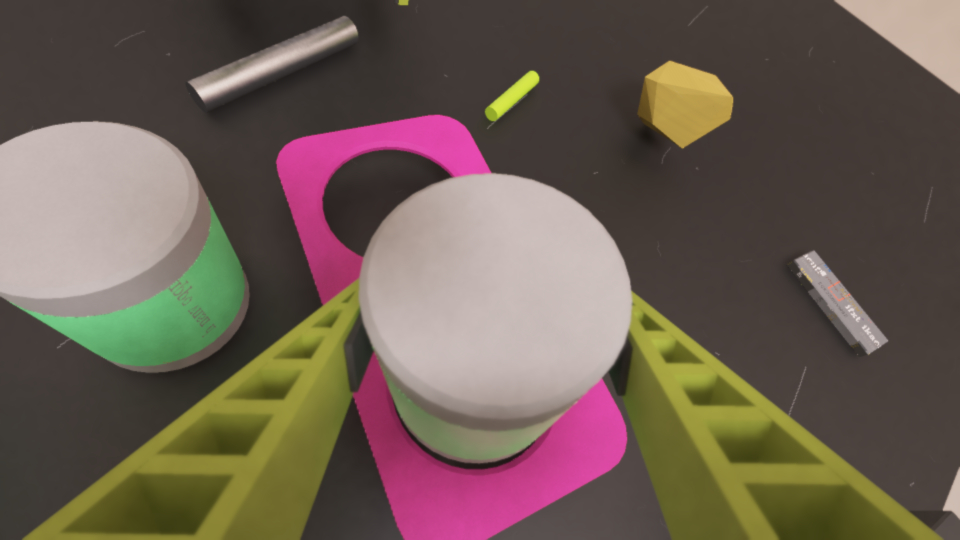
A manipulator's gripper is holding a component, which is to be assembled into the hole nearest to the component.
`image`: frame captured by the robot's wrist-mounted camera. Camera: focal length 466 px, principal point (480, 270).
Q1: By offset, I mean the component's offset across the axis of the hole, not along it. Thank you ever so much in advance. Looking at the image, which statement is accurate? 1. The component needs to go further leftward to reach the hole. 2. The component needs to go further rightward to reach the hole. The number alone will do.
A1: 2
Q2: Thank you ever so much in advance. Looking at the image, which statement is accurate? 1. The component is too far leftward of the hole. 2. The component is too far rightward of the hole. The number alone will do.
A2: 1
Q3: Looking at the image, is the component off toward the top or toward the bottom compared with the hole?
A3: It's off toward the bottom of the image.
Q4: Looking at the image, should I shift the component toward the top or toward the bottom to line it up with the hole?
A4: Shift it toward the top of the image.
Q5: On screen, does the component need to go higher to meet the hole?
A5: Yes
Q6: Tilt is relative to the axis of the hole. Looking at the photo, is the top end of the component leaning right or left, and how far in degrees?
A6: Left, 8°
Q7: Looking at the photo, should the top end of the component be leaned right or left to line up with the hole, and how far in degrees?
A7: Right, 8°
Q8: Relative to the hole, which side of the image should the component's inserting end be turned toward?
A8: Left
